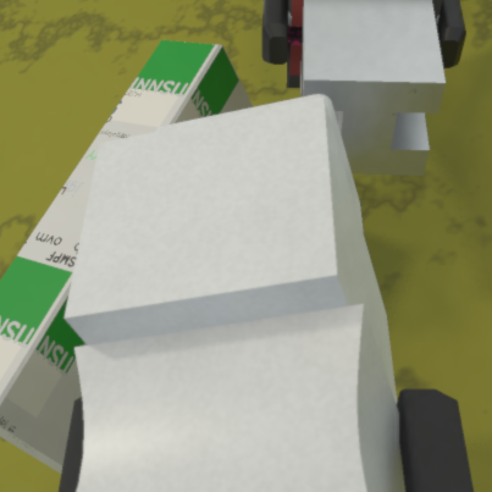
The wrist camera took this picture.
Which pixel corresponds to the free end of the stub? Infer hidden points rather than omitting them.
(367, 130)
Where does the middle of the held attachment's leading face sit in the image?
(262, 171)
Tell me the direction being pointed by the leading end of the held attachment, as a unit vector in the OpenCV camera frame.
[0.00, -0.75, 0.66]
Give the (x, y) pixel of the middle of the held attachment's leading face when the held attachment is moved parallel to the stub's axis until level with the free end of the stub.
(264, 138)
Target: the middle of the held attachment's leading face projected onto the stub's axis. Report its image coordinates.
(369, 163)
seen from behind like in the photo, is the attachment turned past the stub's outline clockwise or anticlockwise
anticlockwise
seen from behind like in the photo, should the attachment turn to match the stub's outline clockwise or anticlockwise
clockwise
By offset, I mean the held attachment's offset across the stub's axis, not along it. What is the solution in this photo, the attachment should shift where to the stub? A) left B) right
B
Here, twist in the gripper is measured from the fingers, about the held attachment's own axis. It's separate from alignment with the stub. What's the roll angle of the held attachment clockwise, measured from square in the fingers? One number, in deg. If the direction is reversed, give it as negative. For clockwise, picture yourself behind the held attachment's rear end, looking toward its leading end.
-15
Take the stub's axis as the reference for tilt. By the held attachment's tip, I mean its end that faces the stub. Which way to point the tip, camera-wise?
Toward the camera.
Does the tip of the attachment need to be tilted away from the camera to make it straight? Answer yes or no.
no
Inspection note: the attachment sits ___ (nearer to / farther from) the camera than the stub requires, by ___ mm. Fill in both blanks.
Farther from, 1.6 mm
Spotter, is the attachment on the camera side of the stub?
No
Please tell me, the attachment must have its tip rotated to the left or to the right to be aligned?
To the right.
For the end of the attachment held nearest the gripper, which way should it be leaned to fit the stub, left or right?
left
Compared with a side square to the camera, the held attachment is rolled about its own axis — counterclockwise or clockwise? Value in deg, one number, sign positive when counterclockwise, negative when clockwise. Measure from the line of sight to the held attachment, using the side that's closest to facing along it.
16
